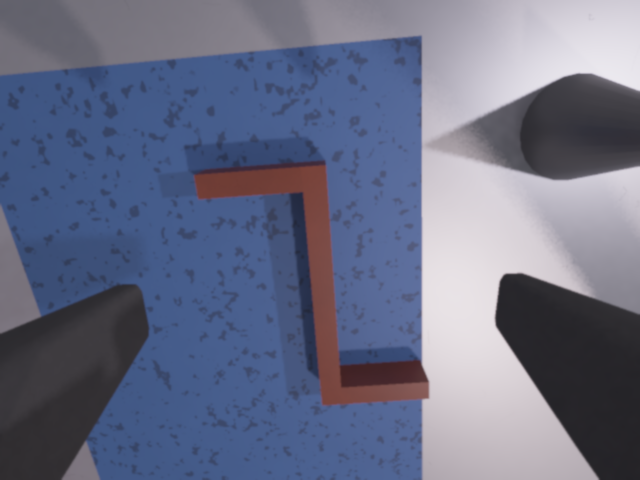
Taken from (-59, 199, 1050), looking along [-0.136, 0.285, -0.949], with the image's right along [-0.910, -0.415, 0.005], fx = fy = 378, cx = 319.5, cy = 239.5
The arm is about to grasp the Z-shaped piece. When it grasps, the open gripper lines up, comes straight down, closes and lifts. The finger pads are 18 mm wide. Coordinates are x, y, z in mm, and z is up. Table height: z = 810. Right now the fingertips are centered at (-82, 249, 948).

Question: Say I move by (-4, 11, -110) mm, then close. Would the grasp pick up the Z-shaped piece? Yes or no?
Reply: No

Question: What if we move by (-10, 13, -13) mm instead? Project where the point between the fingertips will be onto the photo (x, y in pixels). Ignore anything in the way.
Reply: (331, 328)

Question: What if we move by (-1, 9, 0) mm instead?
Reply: (312, 328)

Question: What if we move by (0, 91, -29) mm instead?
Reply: (235, 439)

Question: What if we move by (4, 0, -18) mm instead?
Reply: (309, 275)
